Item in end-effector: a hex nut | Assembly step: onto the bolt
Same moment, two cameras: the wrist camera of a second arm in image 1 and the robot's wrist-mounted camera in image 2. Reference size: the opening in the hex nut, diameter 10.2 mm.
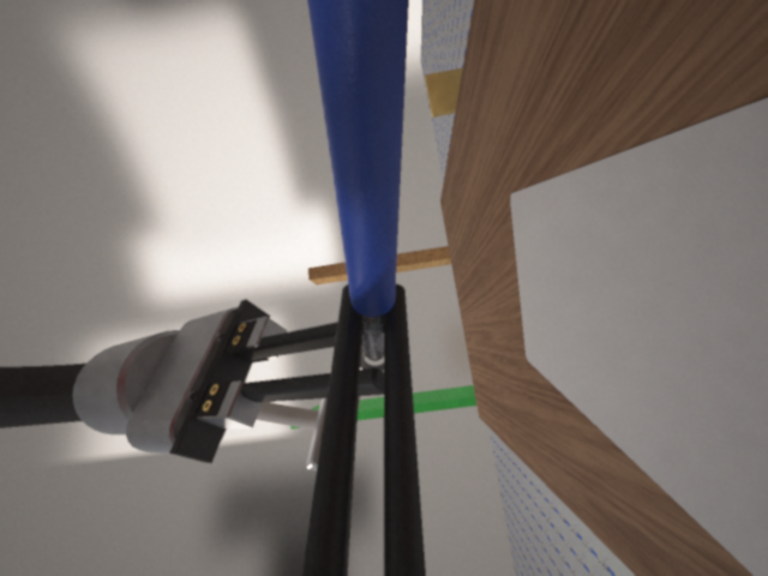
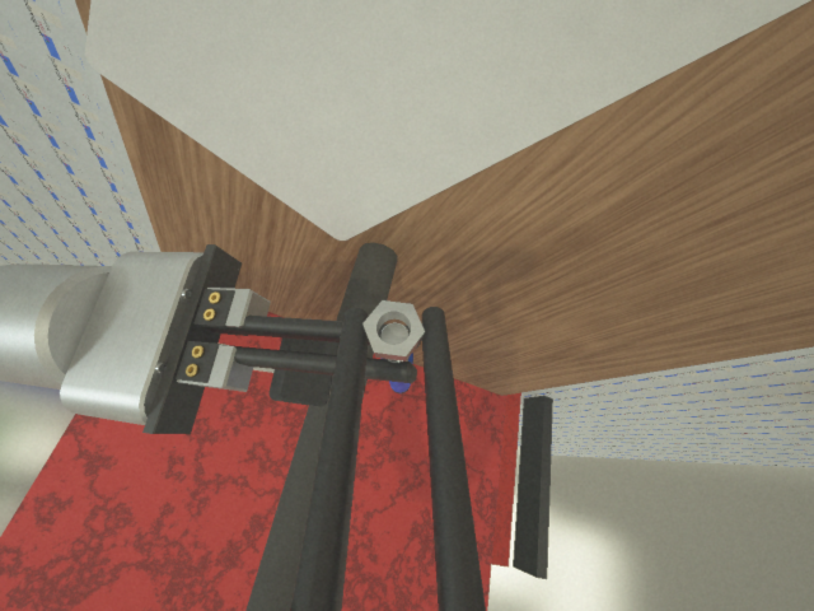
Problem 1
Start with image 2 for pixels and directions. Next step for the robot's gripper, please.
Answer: It's lined up and straight, so guide it straight on.
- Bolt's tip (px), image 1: (375, 350)
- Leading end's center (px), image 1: (375, 353)
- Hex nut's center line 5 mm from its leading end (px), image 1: (375, 358)
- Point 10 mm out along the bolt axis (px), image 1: (375, 360)
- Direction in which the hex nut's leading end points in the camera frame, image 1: [0.00, -0.58, -0.81]
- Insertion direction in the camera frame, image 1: [0.00, -0.58, -0.81]
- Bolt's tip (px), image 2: (394, 336)
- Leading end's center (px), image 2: (394, 334)
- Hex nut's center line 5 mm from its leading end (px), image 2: (394, 330)
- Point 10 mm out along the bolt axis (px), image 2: (393, 329)
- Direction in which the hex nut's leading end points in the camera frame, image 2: [-0.01, 0.31, 0.95]
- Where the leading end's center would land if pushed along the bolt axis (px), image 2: (394, 337)
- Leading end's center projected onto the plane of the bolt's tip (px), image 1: (375, 350)
